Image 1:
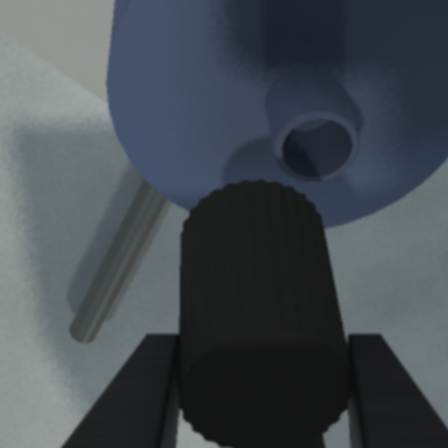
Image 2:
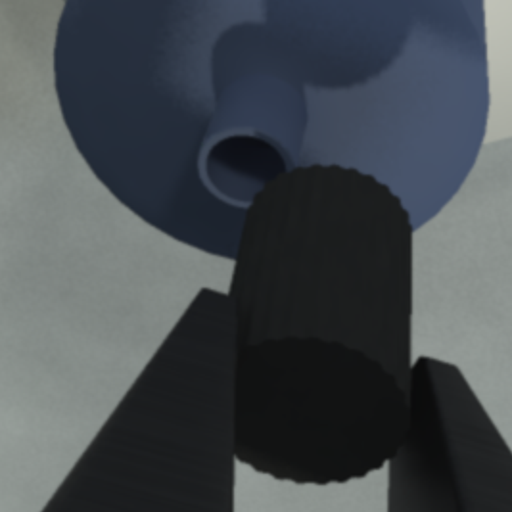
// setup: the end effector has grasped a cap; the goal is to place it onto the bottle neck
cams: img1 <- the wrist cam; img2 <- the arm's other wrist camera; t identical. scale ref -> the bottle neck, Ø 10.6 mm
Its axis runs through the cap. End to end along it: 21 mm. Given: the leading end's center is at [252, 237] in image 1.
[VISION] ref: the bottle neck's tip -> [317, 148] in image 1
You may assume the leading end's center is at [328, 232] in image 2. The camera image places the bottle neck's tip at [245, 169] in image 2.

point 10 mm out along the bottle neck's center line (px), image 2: [227, 233]
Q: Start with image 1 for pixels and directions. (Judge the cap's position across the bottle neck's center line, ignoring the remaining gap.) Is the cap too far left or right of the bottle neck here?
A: left
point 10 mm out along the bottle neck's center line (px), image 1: [331, 203]
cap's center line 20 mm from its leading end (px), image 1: [266, 388]
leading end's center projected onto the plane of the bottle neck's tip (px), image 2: [338, 170]
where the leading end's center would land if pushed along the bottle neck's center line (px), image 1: [245, 182]
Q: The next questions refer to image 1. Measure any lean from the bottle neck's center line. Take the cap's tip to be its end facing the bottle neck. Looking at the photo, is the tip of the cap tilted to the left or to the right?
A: To the right.
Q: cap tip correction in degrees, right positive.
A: -2
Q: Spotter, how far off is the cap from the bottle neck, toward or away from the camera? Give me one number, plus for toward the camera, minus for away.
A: -3.0 mm
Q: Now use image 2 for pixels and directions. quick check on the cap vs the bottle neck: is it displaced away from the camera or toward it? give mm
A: toward the camera, 2.5 mm
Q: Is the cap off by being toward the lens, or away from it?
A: Toward the lens, 2.5 mm.
